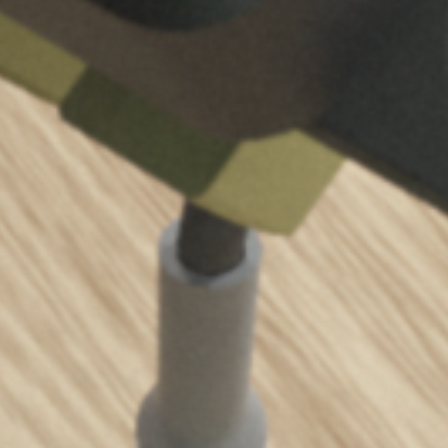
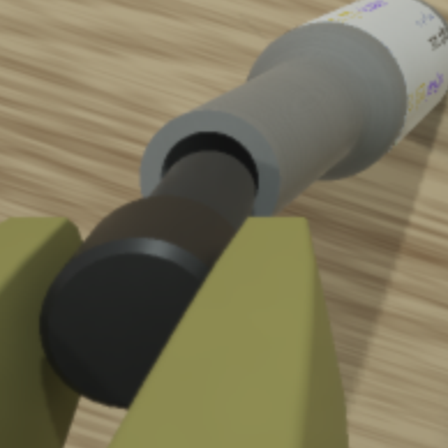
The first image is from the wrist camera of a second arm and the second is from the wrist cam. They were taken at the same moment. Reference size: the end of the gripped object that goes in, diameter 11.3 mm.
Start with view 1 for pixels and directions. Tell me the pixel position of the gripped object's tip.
[209, 244]
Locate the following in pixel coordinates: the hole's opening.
[210, 248]
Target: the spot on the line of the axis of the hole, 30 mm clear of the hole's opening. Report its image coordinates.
[216, 106]
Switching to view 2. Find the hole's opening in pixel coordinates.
[209, 179]
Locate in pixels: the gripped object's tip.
[208, 194]
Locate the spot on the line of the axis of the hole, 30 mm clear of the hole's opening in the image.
[96, 255]
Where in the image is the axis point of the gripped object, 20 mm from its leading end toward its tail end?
[176, 252]
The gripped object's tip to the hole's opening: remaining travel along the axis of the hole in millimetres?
2.4 mm
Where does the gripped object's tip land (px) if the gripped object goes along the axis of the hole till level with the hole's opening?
[215, 189]
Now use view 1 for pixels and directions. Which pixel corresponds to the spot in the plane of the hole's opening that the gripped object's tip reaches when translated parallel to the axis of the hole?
[208, 254]
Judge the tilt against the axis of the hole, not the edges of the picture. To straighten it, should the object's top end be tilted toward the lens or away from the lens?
Away from the lens, 8.8 degrees.
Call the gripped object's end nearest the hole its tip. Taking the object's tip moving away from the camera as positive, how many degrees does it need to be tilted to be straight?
-8.8°
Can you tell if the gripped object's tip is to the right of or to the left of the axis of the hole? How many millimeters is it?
0.2 mm left
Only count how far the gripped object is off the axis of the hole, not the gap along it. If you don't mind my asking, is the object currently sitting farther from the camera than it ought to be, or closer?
closer
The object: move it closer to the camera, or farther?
Farther
